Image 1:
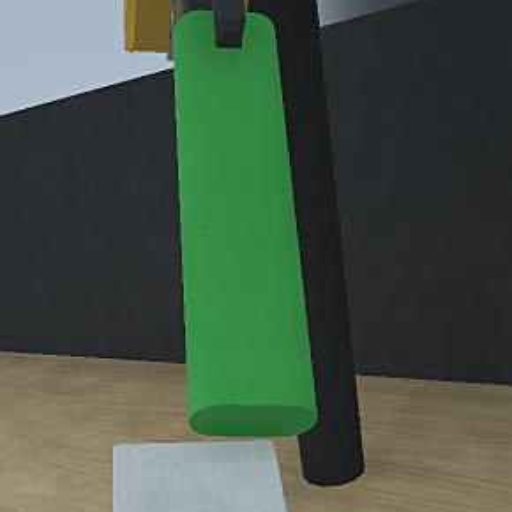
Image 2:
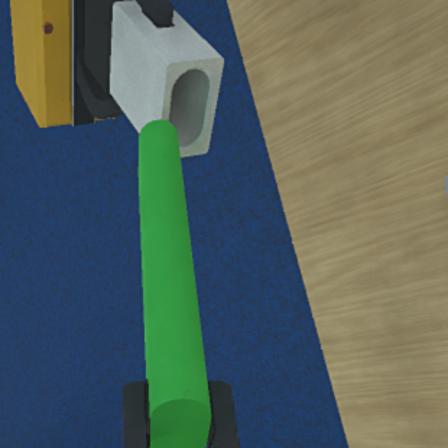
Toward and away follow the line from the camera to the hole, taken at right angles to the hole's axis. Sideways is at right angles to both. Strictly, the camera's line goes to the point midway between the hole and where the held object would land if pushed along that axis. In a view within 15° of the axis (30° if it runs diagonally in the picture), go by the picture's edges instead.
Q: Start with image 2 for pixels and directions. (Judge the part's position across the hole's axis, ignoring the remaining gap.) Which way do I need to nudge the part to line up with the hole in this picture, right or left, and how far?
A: Right, 17 mm

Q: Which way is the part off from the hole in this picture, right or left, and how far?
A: Left, 17 mm

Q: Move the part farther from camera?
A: No

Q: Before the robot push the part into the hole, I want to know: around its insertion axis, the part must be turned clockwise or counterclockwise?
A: Clockwise

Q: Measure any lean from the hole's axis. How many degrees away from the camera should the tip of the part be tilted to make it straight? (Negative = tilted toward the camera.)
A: -13°

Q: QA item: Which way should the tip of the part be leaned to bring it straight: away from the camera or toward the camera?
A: The tip should be leaned 13° toward the camera.

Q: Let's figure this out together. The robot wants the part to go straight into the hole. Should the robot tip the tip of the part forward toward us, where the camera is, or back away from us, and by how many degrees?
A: Forward toward us, 13 degrees.

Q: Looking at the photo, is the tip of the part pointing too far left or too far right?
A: It's pointing too far right.

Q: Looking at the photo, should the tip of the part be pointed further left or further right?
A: It should be pointed further left.
